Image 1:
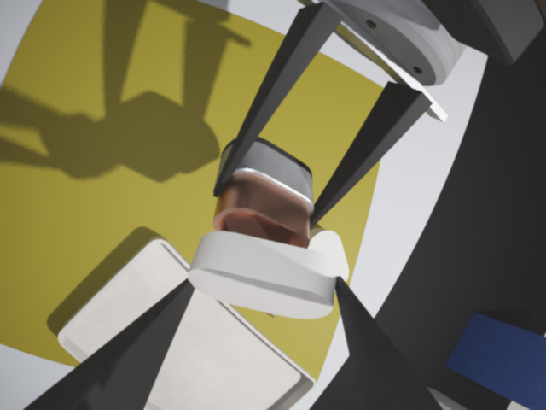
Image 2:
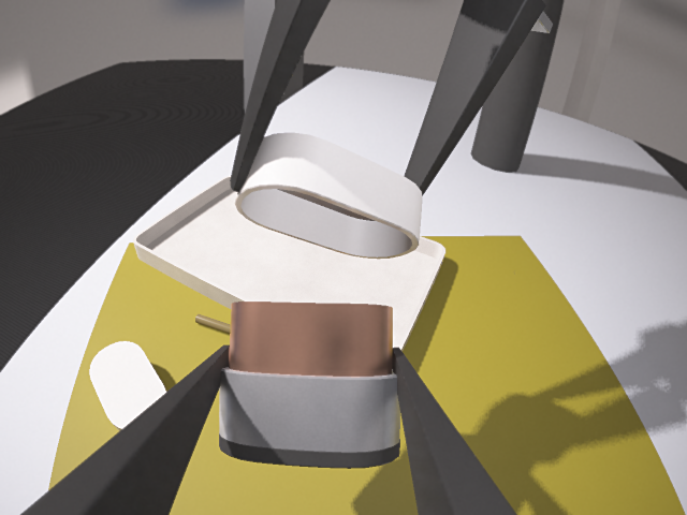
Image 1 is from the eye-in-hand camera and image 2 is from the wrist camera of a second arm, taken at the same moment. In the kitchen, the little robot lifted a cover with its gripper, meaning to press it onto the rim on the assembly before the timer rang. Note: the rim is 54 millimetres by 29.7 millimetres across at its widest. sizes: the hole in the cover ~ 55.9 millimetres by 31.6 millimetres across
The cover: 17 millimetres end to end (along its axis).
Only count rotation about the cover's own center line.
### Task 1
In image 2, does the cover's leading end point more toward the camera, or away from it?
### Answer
Toward

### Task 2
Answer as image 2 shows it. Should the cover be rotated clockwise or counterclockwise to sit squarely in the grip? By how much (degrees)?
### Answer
Clockwise, 9°

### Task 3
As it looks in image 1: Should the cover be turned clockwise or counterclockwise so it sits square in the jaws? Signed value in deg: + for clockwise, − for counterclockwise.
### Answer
-9

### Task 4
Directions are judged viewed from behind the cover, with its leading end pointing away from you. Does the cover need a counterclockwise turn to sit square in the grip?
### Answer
Yes
